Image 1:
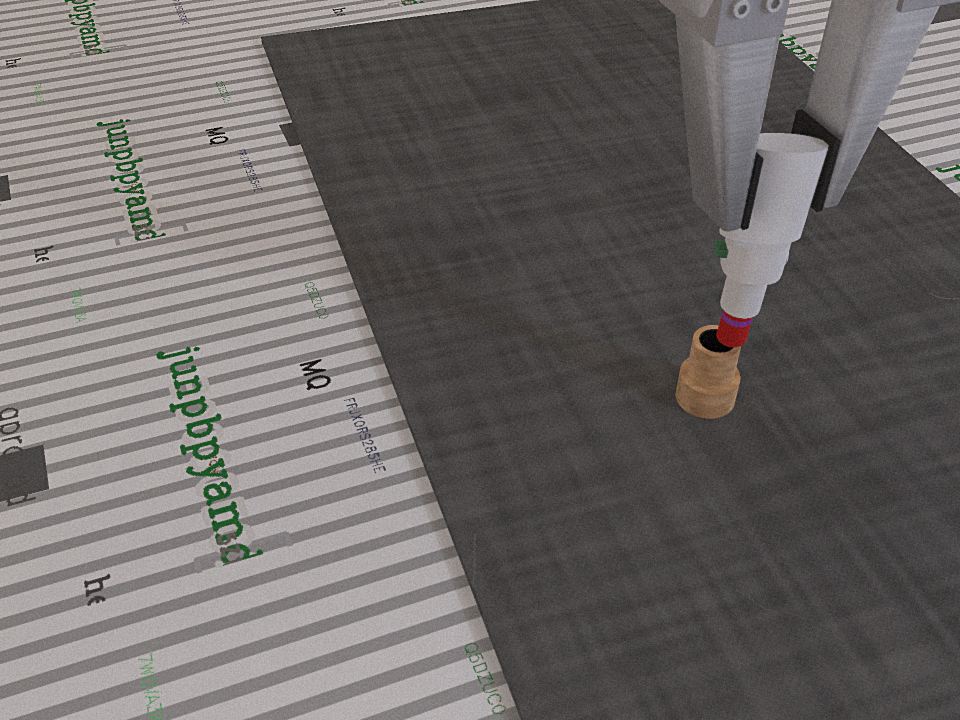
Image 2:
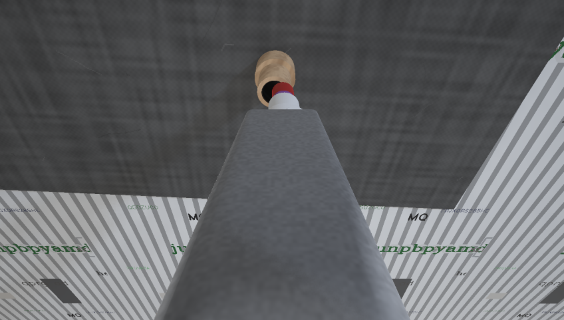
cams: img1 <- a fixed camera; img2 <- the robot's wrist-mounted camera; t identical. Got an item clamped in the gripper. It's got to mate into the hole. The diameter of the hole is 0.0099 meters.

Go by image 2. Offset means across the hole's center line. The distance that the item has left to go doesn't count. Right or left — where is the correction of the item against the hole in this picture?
Left

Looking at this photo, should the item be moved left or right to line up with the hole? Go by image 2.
It should be moved left.

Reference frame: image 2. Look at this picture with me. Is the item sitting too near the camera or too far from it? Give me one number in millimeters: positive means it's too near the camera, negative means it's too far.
+2.1 mm

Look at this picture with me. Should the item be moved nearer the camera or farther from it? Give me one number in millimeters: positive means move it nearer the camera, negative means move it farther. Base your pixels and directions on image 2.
-2.1 mm

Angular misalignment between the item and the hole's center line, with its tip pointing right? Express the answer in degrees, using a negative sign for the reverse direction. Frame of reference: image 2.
-2
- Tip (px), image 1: (731, 337)
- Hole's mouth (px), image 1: (717, 340)
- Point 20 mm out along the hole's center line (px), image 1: (728, 287)
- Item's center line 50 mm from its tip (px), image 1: (770, 195)
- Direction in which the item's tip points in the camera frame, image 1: [-0.04, 0.73, 0.69]
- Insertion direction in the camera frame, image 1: [-0.01, 0.74, 0.68]
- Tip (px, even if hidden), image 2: (282, 91)
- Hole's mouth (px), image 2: (274, 92)
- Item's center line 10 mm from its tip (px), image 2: (283, 103)
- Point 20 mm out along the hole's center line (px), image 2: (273, 118)
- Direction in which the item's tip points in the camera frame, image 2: [-0.03, -0.61, 0.79]
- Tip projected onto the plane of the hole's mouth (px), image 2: (282, 88)
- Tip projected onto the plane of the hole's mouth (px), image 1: (729, 346)
